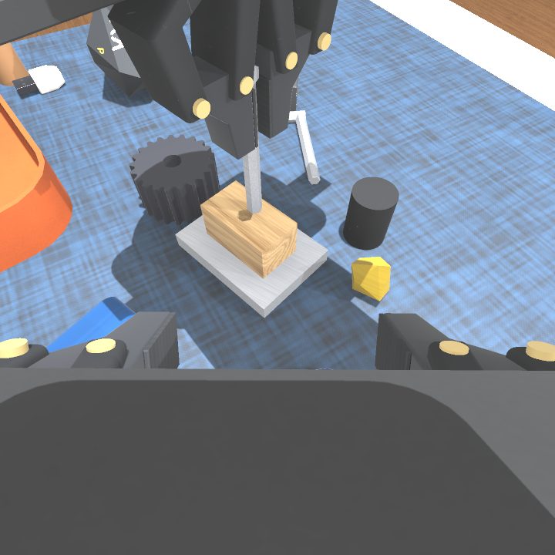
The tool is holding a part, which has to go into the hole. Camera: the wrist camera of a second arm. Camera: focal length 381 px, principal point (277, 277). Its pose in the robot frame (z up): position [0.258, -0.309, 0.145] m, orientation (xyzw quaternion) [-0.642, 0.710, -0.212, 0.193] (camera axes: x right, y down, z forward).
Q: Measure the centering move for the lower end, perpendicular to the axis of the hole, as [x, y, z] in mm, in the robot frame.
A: [-3.0, 4.5, 0.0]
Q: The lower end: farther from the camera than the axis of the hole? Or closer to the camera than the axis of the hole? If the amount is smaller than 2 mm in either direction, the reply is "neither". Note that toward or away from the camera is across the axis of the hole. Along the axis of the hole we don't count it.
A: farther
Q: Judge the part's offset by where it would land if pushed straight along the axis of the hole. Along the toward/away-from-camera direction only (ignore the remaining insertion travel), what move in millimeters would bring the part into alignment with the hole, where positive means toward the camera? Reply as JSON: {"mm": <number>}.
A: {"mm": 2.9}
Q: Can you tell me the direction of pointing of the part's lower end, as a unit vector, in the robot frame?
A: [0.00, 0.00, -1.00]
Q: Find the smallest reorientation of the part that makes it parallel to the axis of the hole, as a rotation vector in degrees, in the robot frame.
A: [0, 0, 0]
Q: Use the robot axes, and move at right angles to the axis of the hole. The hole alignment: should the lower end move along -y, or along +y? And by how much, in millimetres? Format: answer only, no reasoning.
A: 4.5 mm +y
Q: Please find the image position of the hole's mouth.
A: (244, 215)
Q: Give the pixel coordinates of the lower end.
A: (254, 209)
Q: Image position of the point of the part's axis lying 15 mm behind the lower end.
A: (252, 182)
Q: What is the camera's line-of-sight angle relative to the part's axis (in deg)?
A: 44
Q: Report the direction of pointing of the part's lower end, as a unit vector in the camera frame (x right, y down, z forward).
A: [0.00, 0.55, 0.84]
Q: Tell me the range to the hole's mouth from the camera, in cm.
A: 16.2 cm
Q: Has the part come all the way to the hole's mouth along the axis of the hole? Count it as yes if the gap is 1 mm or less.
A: yes
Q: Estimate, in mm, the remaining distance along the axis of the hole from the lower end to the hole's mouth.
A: 0.1 mm
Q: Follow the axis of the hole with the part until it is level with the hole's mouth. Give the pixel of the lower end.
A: (254, 209)
